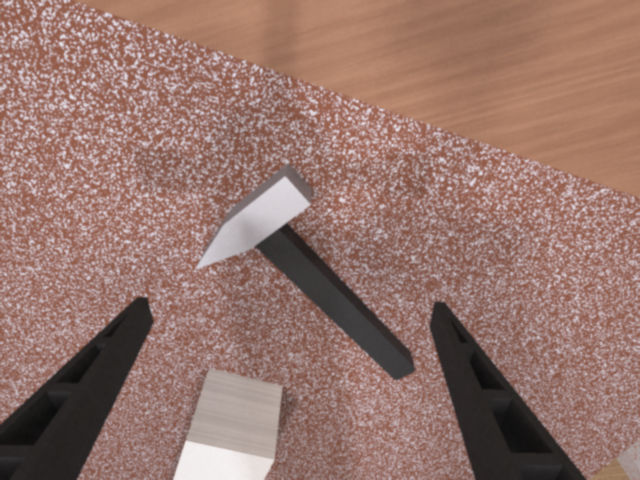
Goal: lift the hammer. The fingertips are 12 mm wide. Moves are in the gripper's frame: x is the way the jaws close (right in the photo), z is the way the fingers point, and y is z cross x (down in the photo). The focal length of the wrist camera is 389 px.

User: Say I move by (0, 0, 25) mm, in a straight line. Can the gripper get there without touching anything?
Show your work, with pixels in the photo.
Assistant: Path of the gripper's tip: (291, 312) to (295, 272)
Height above the table: 111 mm to 85 mm
Nothing is in the way.
Answer: Yes.
